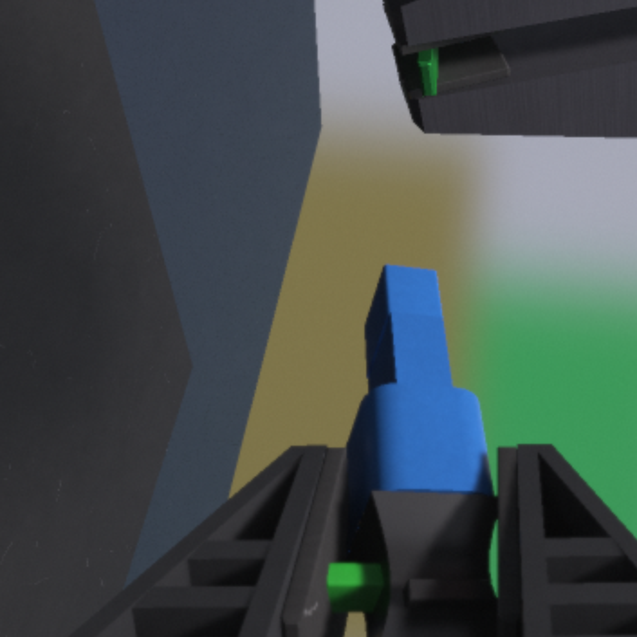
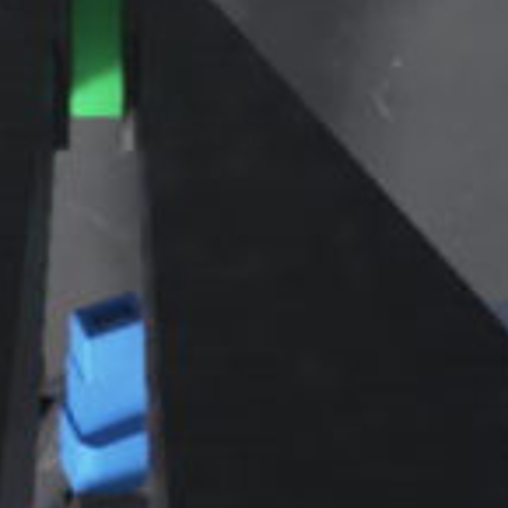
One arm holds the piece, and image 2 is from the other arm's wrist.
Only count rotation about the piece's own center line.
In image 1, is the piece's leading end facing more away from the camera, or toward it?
Away
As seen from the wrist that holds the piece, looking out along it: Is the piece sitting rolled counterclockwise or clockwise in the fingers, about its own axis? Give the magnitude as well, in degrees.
17.3° clockwise
